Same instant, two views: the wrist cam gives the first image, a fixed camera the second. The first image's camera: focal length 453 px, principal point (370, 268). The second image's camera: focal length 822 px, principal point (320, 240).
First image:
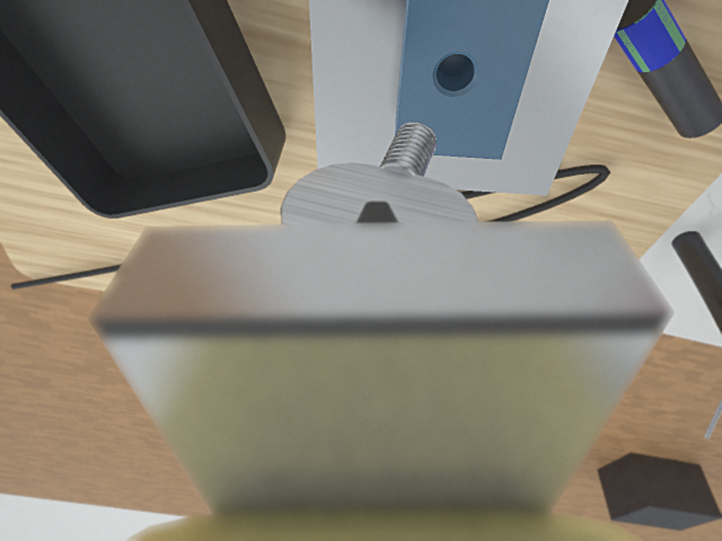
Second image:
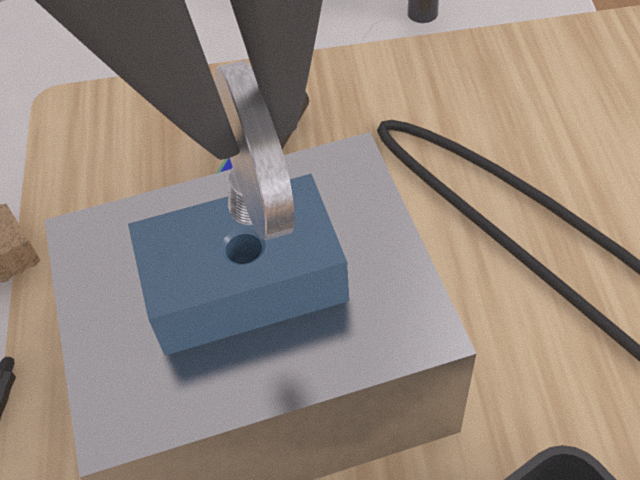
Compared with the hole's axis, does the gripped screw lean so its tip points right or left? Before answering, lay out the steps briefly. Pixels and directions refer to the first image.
Tip at (416, 139)
20 mm back along its center line: (391, 196)
If it were straight, that would be at (418, 193)
The difference has a component of 27.6 px left
At about 4.89 px/mm, that's 27.6 / 4.89 = 5.6 mm
Its back end leans asin(5.6 / 20) = 16° that way, so its tip points right
=> Right
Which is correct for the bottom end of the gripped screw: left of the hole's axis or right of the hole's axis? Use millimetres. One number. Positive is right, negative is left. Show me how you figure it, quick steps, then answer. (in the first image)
Tip at (416, 139), hole at (455, 74)
Gap along the axis ≈ 29.4 mm
Pushed straight in, it lands at (414, 81)
Its miss has a component of 41.6 px left
Scale that way ≈ 3.72 px/mm
Offset = 41.6 / 3.72 = 11.2 mm
=> -11.2
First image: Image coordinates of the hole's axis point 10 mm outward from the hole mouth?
(458, 92)
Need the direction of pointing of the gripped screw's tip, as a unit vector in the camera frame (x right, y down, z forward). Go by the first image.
[0.32, -0.75, 0.58]
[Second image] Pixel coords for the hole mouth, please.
(243, 246)
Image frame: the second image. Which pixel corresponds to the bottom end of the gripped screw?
(248, 207)
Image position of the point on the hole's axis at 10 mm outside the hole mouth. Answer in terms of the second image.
(238, 224)
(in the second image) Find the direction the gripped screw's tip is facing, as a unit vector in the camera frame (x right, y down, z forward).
[-0.11, 0.38, 0.92]
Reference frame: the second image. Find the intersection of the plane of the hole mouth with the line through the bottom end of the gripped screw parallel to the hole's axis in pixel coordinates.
(262, 274)
